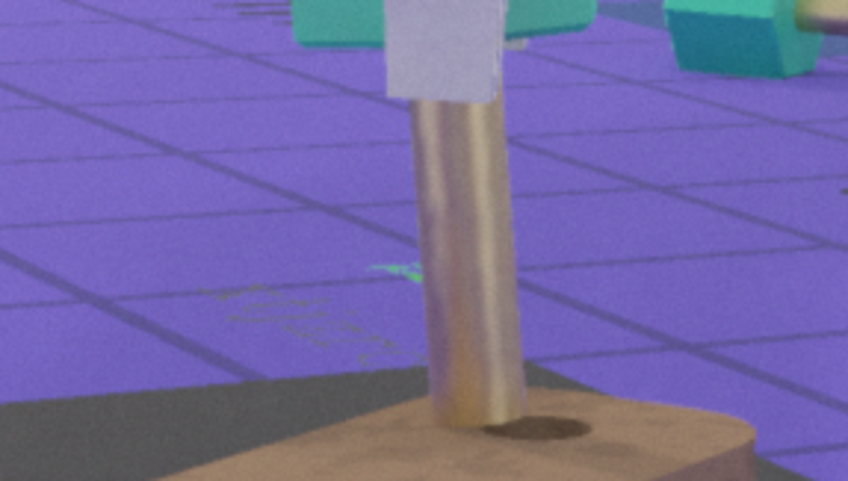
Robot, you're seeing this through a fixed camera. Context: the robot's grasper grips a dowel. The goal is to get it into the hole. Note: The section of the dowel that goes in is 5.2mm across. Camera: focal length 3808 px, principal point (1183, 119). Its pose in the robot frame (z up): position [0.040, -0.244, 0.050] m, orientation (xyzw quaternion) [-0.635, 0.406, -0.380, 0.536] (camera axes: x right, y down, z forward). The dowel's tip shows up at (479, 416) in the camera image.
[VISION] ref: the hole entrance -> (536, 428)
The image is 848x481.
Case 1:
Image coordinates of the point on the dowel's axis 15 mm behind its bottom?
(459, 149)
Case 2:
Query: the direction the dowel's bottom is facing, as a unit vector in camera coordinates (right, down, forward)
[0.05, 0.99, 0.14]
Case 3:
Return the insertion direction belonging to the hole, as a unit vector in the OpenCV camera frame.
[-0.05, 0.99, 0.14]
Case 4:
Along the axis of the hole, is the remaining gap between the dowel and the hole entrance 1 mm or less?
yes
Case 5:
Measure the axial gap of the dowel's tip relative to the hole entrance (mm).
0 mm
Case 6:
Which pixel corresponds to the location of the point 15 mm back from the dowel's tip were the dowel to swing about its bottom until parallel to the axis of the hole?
(485, 149)
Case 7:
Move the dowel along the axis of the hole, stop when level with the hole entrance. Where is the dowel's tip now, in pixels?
(479, 423)
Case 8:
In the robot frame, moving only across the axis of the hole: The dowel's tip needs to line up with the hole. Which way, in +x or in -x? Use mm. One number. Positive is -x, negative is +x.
-1
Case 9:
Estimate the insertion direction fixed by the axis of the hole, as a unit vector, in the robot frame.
[0.00, 0.00, -1.00]
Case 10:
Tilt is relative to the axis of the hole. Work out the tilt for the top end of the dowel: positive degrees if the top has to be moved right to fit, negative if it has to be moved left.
+5°
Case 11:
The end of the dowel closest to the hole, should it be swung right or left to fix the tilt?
It should be swung left.
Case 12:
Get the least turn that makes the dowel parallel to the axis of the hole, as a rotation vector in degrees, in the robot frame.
[5, 2, 0]
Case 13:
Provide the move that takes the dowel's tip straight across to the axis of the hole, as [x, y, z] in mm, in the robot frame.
[0.7, -3.2, 0.0]
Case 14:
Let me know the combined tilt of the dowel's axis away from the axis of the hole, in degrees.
5°
